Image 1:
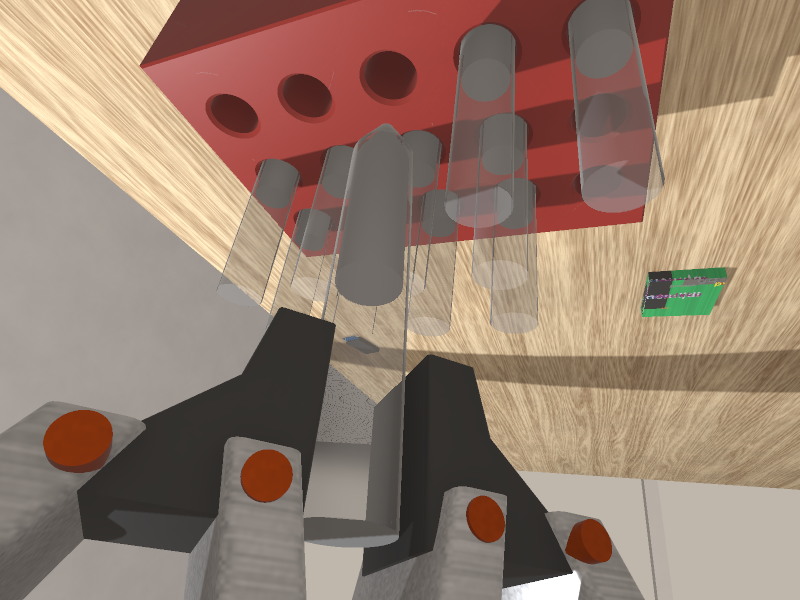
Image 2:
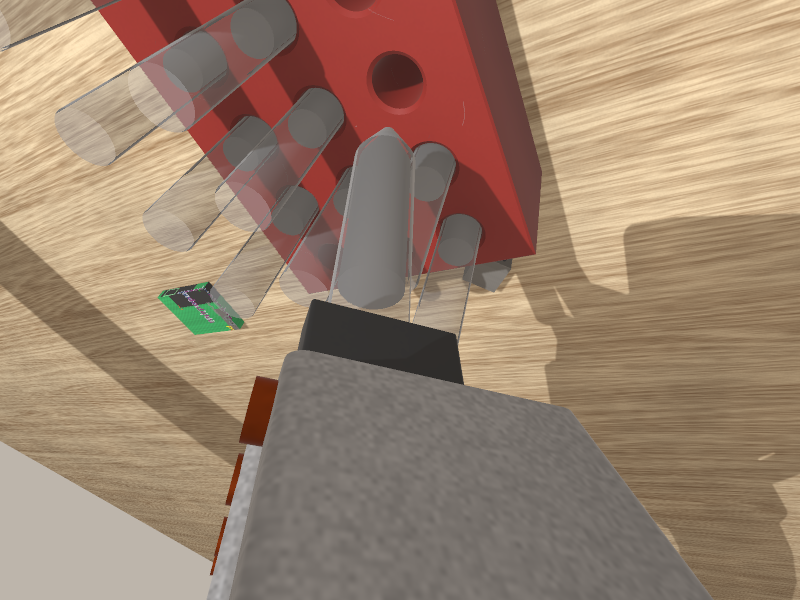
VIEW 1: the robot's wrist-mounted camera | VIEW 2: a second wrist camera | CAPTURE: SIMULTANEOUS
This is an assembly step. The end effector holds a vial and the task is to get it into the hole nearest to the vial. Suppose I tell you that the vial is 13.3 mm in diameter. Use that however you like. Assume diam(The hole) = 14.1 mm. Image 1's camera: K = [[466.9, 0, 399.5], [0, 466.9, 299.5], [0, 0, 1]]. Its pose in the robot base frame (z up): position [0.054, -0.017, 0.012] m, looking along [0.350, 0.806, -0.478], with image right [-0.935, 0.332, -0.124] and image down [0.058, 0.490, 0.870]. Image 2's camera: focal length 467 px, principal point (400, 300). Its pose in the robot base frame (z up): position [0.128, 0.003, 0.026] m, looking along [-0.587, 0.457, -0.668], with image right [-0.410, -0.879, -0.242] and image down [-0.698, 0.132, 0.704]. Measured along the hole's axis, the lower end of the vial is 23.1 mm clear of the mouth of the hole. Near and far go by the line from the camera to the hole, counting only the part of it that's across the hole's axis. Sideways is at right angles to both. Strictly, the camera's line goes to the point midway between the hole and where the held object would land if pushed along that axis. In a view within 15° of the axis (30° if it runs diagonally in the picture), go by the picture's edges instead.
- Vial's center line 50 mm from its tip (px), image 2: (370, 296)
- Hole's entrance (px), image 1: (390, 79)
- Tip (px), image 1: (386, 129)
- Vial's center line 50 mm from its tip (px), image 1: (367, 293)
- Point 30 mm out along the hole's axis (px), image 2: (362, 137)
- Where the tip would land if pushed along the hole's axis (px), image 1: (398, 67)
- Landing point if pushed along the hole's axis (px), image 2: (410, 93)
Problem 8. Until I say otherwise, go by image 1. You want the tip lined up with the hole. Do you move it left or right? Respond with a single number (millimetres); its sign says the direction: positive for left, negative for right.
1.5
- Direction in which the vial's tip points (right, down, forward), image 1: [0.04, -0.77, 0.64]
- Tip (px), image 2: (388, 133)
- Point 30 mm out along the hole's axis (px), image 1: (373, 162)
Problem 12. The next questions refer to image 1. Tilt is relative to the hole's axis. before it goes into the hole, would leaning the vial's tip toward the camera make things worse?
no
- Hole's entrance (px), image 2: (396, 84)
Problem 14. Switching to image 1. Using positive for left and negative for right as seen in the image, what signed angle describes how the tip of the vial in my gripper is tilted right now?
2.4°
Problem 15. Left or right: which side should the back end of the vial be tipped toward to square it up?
Left
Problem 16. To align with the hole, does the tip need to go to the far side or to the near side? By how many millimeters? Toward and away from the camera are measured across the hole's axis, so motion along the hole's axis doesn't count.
Far side, 4.1 mm
